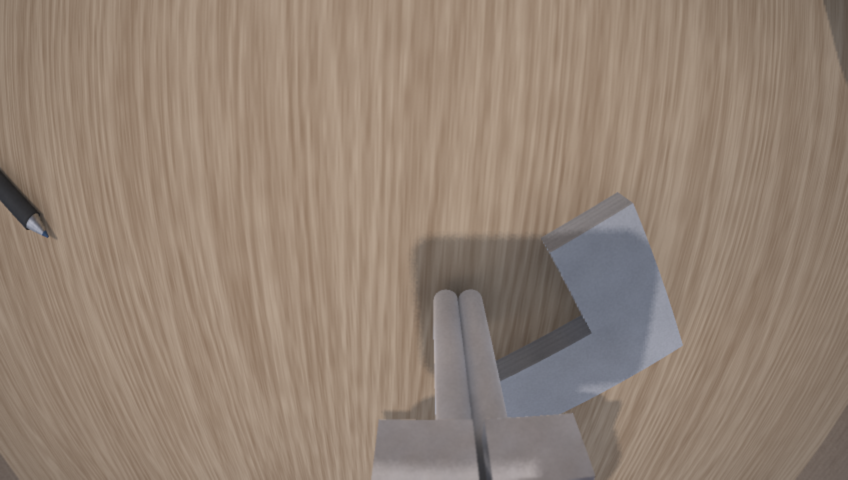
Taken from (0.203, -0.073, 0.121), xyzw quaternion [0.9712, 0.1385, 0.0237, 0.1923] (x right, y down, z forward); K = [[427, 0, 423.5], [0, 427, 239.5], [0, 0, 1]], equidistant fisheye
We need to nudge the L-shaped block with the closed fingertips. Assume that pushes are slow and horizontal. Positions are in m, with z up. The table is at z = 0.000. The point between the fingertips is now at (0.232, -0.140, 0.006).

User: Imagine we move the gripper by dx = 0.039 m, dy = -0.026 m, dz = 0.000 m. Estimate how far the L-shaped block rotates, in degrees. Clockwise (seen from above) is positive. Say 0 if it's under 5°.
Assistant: -29

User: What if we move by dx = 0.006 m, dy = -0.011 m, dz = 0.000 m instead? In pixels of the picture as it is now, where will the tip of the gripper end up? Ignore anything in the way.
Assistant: (463, 343)
